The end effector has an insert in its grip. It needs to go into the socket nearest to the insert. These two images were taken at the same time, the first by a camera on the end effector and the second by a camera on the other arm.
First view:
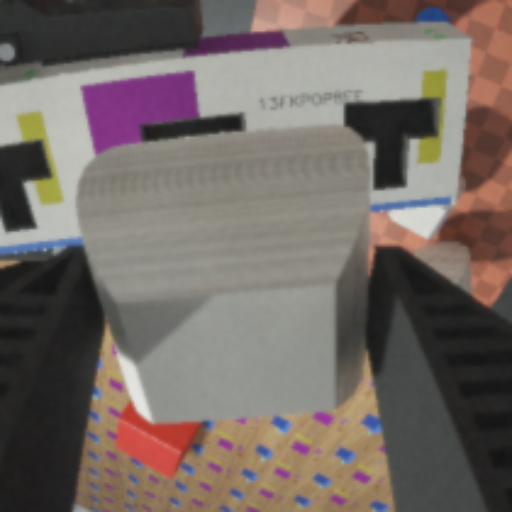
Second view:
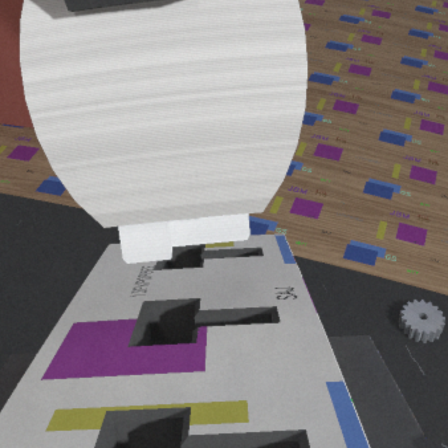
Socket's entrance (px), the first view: (197, 165)
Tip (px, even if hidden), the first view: (234, 175)
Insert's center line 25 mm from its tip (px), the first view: (234, 234)
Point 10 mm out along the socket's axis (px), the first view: (198, 184)
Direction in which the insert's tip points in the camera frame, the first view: [0.00, -0.56, 0.83]
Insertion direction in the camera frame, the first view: [-0.07, -0.58, 0.81]
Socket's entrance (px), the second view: (207, 317)
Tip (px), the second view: (189, 240)
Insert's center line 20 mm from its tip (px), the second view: (177, 133)
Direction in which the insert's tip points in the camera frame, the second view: [0.10, 0.88, 0.46]
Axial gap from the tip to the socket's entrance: 12.4 mm
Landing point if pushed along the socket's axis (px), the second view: (193, 304)
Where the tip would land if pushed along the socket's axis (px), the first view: (230, 151)

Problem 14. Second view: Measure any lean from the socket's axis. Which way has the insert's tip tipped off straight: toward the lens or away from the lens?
Away from the lens, by 3.9°.

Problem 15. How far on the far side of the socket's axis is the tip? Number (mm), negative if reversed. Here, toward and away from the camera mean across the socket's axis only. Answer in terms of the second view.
8.6

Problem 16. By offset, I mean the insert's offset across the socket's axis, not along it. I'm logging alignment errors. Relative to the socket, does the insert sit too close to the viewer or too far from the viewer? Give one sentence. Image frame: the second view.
It sits too far from the viewer.

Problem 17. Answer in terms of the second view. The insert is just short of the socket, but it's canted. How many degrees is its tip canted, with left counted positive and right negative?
-1.8°

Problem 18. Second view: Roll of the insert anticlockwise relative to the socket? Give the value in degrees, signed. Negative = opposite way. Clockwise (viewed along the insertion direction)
1.3
